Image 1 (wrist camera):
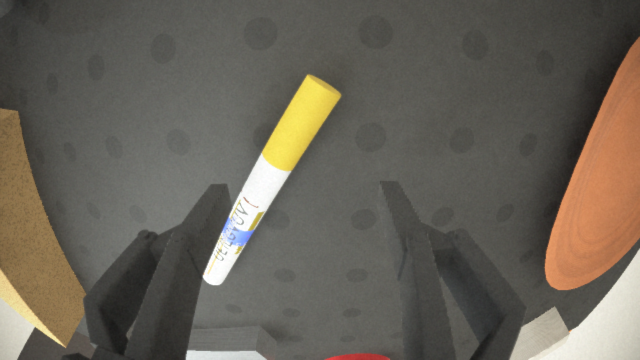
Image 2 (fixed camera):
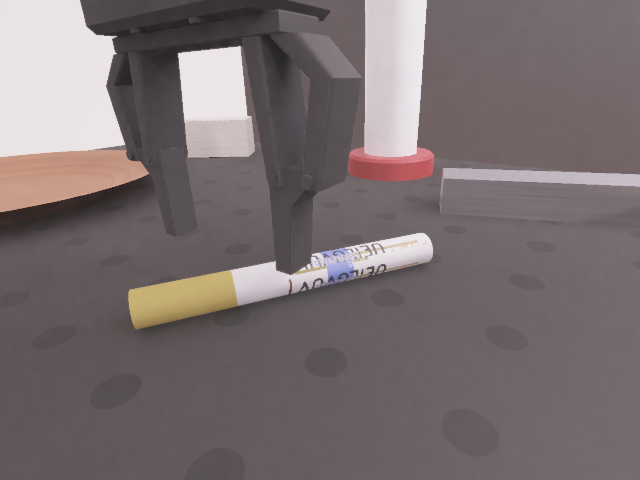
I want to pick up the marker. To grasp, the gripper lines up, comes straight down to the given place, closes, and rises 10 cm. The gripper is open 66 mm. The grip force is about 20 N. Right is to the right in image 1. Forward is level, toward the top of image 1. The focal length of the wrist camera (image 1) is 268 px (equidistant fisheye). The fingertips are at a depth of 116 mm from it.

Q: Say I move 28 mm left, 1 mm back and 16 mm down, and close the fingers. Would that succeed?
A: Yes.
